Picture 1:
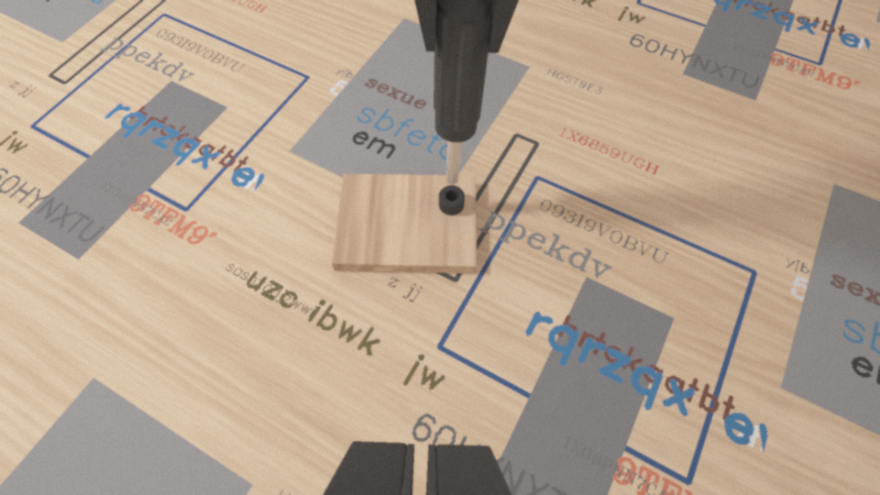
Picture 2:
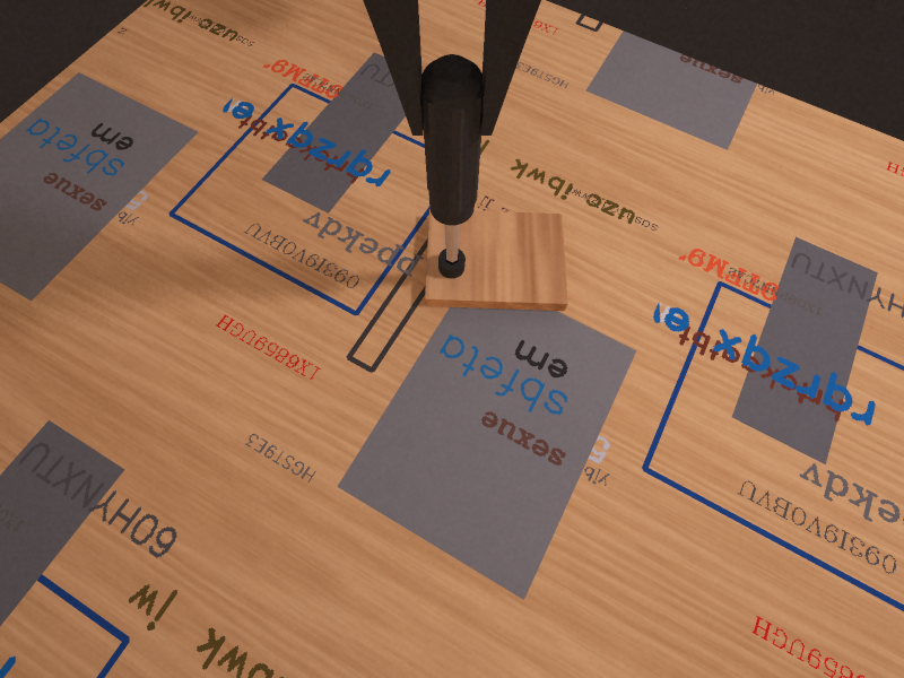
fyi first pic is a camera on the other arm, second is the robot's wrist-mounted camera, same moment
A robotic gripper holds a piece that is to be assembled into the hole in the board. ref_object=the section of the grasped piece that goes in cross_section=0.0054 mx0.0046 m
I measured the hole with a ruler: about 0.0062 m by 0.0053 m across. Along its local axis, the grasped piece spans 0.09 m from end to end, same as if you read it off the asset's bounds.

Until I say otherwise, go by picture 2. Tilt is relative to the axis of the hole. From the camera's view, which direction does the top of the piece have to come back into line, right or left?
Right
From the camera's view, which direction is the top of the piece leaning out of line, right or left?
Left
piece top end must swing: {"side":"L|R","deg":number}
{"side":"R","deg":2}
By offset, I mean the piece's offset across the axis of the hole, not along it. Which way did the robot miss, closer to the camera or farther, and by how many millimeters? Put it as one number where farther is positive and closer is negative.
-3.5 mm
